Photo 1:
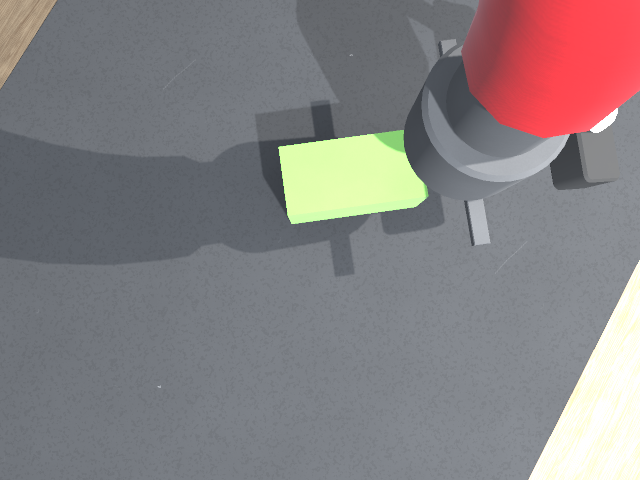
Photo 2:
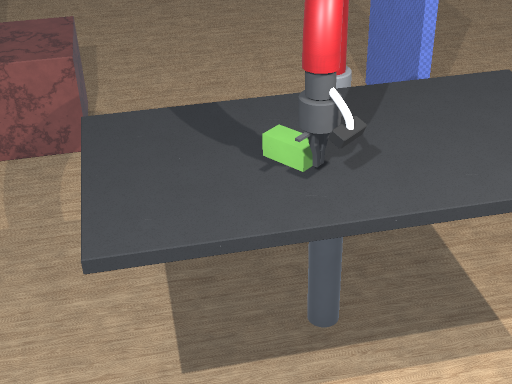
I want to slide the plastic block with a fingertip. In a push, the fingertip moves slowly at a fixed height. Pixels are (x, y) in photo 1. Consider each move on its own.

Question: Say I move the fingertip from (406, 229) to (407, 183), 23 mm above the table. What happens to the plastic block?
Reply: It slides, and turns counterclockwise by about 25° (seen from above).

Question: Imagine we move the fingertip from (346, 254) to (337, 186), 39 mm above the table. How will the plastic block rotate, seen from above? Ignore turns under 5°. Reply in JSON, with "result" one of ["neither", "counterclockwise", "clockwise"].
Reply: {"result": "clockwise"}

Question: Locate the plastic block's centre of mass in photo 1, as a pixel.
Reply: (351, 178)

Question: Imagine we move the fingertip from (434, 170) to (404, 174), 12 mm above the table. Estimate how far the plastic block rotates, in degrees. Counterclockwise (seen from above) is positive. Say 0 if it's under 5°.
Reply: 0

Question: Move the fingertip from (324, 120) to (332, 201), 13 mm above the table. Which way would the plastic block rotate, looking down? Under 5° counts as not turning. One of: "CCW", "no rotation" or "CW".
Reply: CCW

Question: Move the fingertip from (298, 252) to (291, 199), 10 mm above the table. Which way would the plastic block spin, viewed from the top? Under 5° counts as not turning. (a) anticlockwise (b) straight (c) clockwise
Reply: c
